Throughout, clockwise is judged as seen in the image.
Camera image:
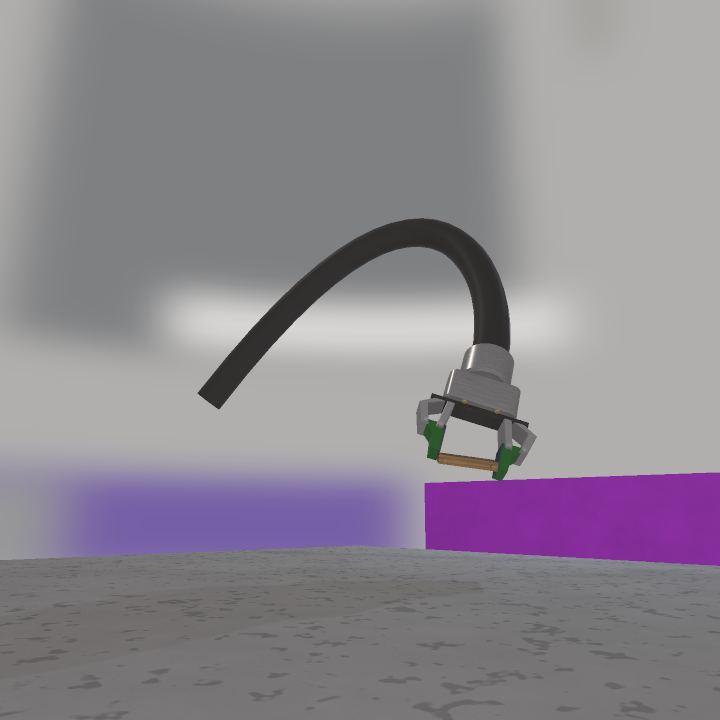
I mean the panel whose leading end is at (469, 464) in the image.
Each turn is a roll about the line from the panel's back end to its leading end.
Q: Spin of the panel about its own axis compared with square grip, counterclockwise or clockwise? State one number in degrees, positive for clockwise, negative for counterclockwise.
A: -10
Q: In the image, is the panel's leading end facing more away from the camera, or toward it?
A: Toward
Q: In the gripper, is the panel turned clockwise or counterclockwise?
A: Counterclockwise
